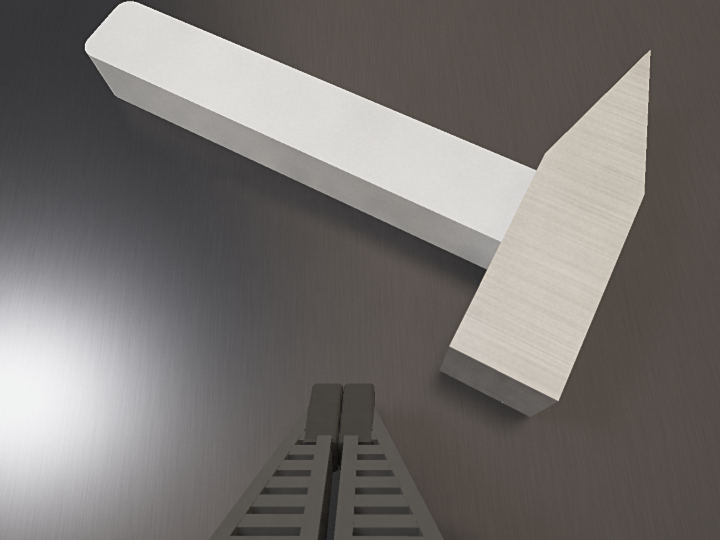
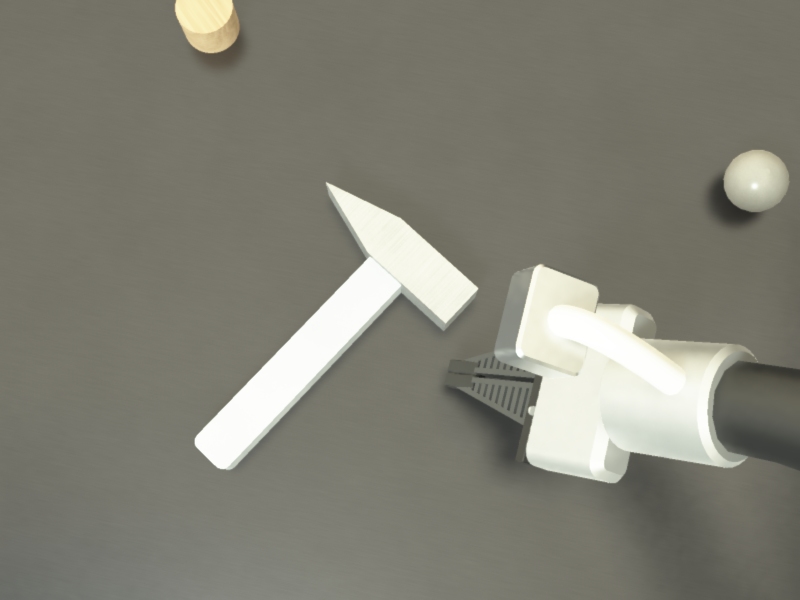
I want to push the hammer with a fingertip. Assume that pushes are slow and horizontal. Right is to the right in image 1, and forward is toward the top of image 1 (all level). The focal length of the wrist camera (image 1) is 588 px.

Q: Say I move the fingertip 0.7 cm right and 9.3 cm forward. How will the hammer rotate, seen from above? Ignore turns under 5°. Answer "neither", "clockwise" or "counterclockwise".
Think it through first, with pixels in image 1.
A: The push goes from (344, 397) to (369, 107).
In image 1, it goes mostly up.
The center of mass is at (531, 236). Projected to the push's height, it's at (535, 228).
The push's line passes left of the center of mass.
Pushing up, left of the center of mass, turns it clockwise.
Answer: clockwise

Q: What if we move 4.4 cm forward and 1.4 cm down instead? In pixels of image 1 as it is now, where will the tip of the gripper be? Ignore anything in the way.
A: (348, 264)
